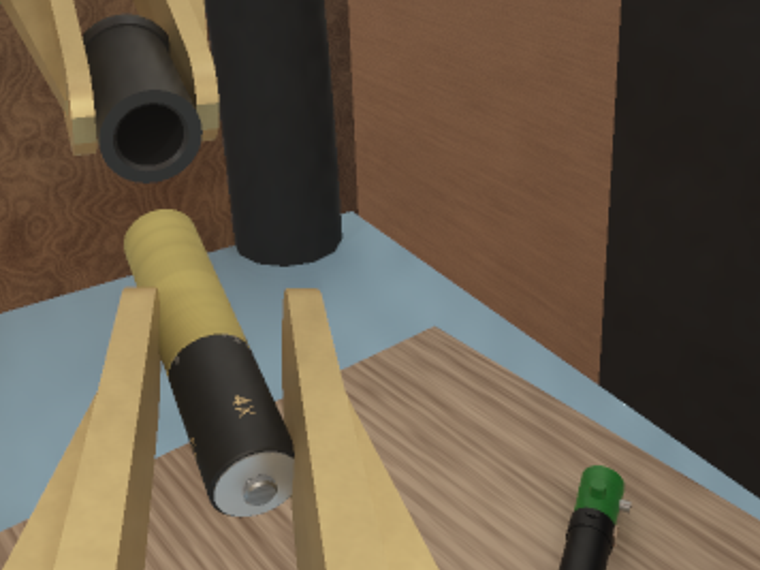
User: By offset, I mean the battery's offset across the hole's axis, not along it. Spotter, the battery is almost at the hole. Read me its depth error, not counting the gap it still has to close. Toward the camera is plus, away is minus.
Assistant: -0.9 mm

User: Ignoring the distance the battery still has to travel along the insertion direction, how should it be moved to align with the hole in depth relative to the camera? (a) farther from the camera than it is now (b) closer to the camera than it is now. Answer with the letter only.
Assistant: b

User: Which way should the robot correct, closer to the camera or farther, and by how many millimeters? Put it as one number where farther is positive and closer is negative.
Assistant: -0.9 mm

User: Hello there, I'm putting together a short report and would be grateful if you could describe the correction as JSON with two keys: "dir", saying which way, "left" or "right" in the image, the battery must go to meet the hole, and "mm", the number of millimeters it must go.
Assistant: {"dir": "right", "mm": 3.8}

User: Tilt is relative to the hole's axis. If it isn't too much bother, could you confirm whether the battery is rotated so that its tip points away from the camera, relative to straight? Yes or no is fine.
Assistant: No

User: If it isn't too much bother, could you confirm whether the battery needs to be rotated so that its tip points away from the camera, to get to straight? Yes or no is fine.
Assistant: Yes

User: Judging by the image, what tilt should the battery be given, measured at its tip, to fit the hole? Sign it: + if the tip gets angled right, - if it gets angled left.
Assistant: 2°

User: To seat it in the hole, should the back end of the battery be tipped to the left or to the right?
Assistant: left
